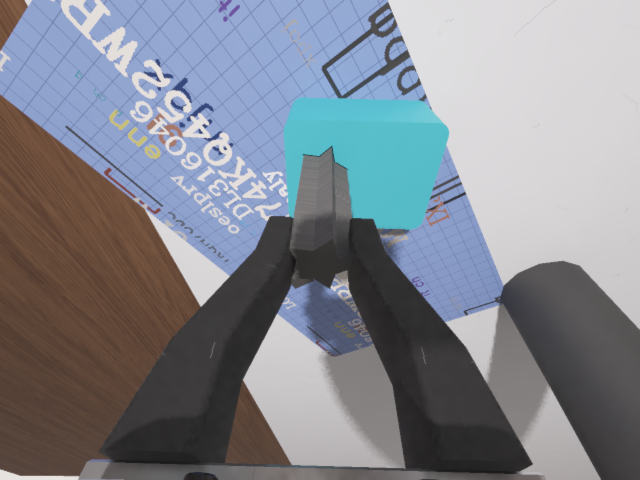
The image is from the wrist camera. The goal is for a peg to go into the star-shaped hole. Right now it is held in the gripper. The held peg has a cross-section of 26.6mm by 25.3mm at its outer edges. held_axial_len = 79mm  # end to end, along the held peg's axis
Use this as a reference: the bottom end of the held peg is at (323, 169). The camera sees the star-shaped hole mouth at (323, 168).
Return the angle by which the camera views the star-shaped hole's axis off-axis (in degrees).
26°
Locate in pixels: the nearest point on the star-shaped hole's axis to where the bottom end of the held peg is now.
(323, 169)
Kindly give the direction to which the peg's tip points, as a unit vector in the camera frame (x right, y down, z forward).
[0.02, -0.64, 0.77]
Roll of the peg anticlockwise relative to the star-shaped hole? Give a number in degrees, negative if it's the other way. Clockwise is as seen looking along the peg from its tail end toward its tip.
0
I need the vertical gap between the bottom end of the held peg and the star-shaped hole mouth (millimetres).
0.2 mm
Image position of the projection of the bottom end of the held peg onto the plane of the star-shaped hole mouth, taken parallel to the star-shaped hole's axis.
(323, 168)
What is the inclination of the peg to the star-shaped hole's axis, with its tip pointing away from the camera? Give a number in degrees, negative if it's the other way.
0
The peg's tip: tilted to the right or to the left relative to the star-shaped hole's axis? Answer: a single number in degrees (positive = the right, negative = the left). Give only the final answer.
0
